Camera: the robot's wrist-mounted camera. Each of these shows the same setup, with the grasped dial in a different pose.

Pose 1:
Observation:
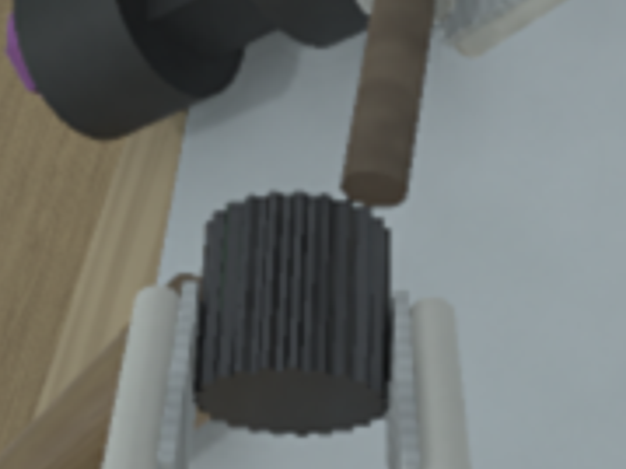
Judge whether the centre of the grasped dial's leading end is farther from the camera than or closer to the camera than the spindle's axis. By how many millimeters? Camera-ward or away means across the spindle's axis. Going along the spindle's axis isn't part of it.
5 mm closer
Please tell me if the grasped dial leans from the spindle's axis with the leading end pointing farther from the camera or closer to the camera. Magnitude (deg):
3.1° closer

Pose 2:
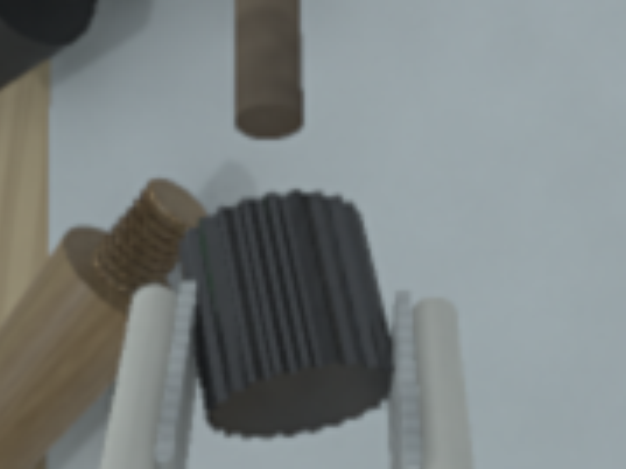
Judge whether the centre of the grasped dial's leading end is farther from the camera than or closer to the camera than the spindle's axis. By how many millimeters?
1 mm farther
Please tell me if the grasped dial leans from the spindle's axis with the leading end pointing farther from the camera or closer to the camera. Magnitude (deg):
0.2° closer

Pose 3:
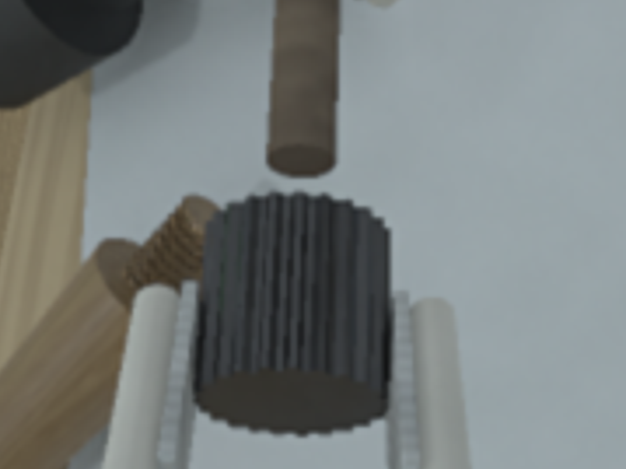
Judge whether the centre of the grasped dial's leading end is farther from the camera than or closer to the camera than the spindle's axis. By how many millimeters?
0 mm
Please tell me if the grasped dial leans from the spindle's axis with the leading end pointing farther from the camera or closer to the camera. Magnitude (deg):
0.0°

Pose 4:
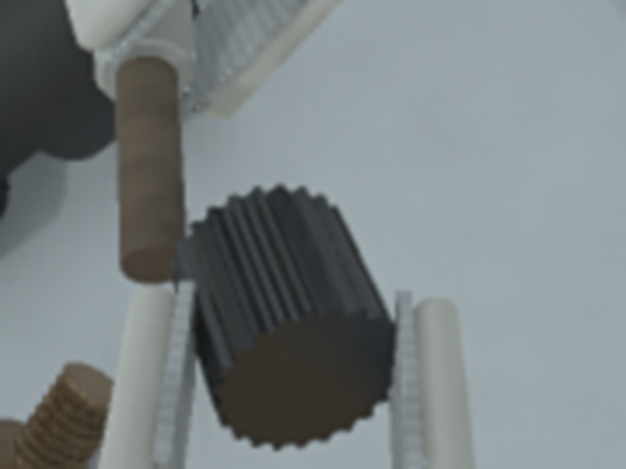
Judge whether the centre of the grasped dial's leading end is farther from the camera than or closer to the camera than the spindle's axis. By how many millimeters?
5 mm closer
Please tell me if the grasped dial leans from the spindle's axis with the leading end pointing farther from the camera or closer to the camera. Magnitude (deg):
12.1° farther

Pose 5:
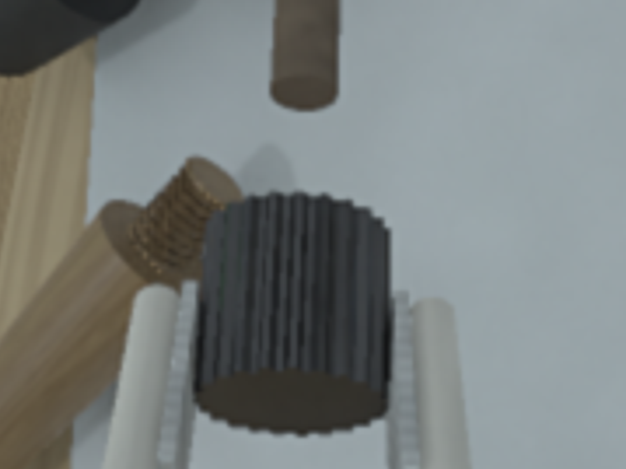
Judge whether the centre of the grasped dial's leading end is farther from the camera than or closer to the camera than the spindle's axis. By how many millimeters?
0 mm
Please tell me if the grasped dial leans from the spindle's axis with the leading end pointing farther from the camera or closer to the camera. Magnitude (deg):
0.0°

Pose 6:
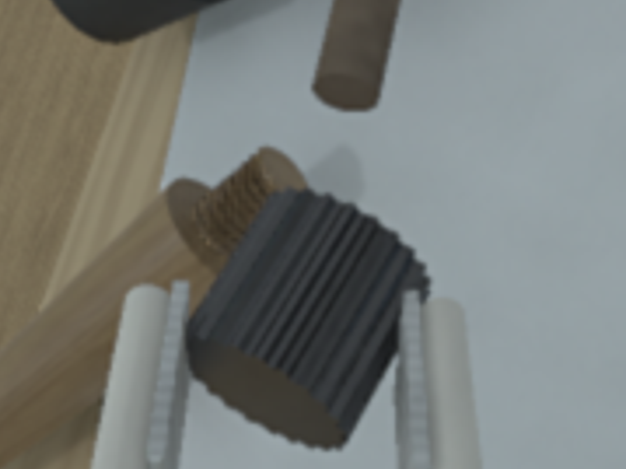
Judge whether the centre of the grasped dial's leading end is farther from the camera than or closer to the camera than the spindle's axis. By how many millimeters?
1 mm farther

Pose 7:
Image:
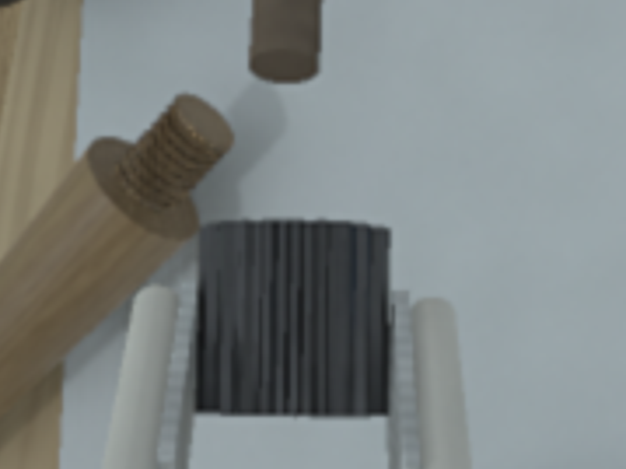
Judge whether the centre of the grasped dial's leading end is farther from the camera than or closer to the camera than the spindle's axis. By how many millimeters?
3 mm farther
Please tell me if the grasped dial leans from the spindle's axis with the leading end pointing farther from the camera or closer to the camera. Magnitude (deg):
16.3° closer

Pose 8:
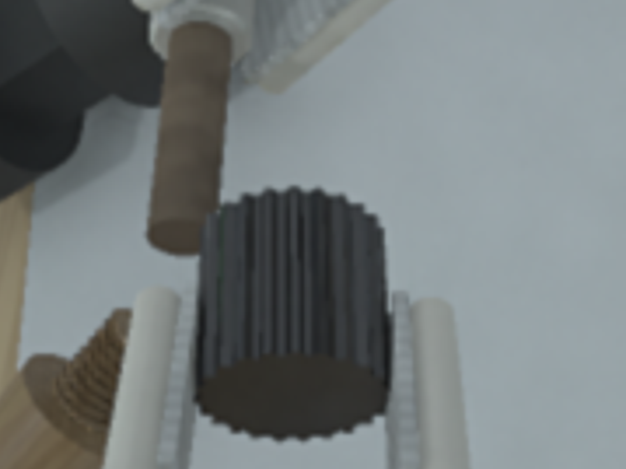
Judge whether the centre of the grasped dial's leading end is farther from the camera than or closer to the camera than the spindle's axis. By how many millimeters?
4 mm closer
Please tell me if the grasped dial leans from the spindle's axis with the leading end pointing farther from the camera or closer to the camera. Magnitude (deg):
0.2° farther
